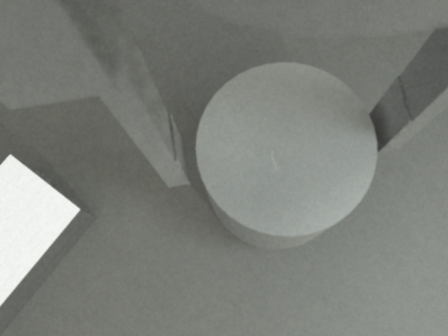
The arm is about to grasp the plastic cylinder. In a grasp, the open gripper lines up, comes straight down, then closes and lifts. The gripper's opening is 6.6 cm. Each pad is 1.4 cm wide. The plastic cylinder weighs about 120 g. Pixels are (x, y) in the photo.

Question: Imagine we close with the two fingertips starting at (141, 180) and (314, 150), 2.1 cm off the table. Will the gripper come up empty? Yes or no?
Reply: Yes
